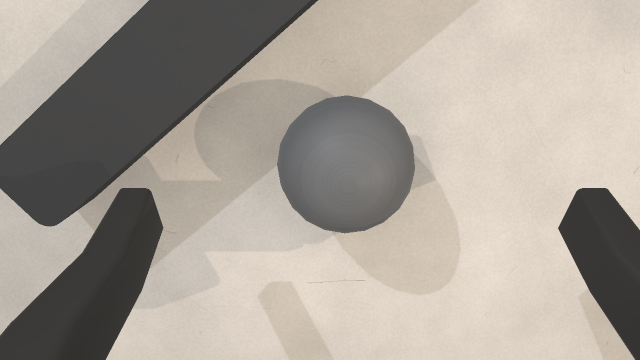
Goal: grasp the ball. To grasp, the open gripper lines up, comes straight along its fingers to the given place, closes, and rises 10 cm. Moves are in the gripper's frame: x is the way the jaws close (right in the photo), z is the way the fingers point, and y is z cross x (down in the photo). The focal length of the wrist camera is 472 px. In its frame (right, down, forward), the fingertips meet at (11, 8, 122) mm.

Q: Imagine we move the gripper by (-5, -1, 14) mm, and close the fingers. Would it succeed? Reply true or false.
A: true
